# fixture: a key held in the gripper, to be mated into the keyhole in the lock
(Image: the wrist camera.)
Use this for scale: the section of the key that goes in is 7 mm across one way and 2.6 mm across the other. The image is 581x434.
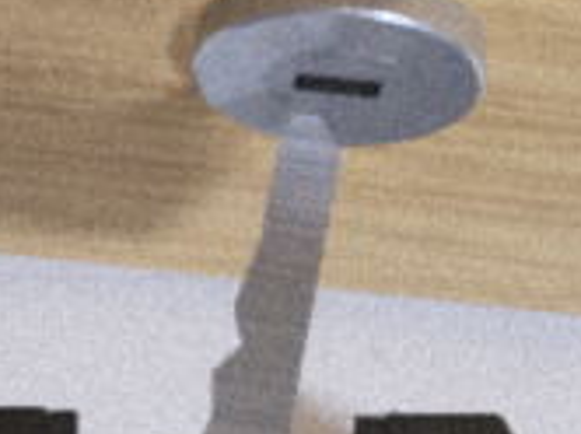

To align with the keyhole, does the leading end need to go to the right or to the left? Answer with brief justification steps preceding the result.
Leading end at (306, 122), keyhole at (337, 85)
Gap along the axis ≈ 3.6 mm
Pushed straight in, it lands at (309, 84)
Its miss has a component of 28.1 px to the left
Scale that way ≈ 11.64 px/mm
Offset = 28.1 / 11.64 = 2.4 mm
Answer: Right

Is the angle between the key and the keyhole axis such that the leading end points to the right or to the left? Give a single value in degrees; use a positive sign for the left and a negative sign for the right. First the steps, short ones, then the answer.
Leading end at (306, 122)
20 mm back along its center line: (263, 334)
If it were straight, that would be at (289, 344)
The difference has a component of 26.2 px to the left
At about 12.41 px/mm, that's 26.2 / 12.41 = 2.1 mm
Its back end leans asin(2.1 / 20) = 6° that way, so its leading end points to the right
Answer: -6

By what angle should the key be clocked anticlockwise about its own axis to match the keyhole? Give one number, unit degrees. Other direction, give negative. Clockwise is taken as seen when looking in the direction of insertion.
-3

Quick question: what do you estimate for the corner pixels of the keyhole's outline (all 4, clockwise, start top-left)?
(295, 72), (384, 81), (378, 98), (291, 89)

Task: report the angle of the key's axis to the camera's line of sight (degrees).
60 degrees

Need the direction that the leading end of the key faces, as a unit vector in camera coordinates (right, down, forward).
[0.20, -0.89, 0.40]
